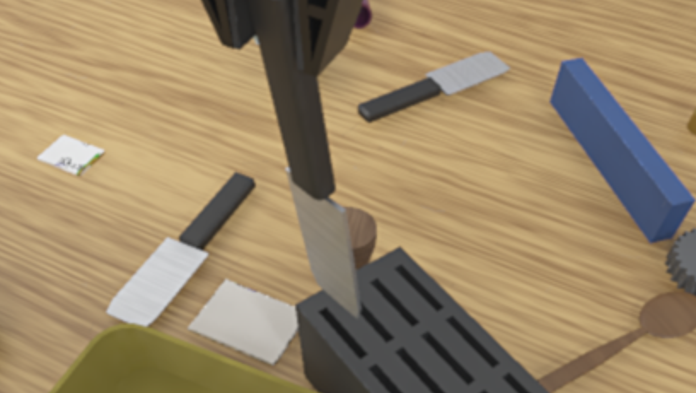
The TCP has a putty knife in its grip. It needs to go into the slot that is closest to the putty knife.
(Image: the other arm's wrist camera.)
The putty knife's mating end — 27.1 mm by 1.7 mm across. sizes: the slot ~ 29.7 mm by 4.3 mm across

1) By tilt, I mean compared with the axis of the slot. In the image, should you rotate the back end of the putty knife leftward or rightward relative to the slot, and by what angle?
Rightward, 6°
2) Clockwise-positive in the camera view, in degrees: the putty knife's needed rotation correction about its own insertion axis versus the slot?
6°
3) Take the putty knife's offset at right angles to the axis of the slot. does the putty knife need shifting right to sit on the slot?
yes
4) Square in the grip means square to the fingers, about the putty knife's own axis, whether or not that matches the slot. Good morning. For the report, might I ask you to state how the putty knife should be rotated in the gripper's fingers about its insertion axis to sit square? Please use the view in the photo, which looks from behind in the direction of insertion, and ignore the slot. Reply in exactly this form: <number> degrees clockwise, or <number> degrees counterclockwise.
22 degrees counterclockwise
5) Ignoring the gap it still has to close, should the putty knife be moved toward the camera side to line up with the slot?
Yes
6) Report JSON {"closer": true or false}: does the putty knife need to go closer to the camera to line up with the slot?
{"closer": true}
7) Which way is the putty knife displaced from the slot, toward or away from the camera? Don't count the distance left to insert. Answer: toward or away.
away
